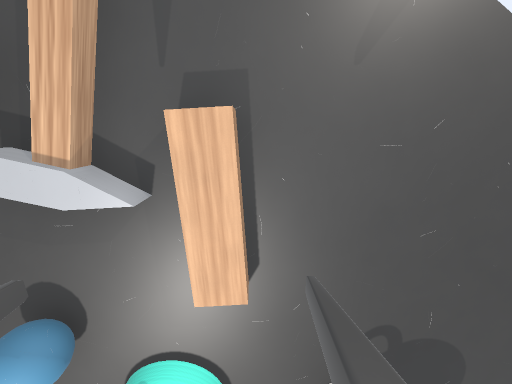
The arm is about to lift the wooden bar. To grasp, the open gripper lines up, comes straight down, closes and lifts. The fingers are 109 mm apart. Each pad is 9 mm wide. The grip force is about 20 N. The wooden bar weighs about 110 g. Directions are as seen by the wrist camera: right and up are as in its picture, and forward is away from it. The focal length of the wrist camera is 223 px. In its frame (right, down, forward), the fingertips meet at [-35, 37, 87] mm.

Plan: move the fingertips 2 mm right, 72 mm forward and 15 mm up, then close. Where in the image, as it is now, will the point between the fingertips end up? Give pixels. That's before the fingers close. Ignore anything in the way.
[210, 222]

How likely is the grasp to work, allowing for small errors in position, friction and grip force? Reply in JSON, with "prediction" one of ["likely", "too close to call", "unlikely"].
{"prediction": "unlikely"}
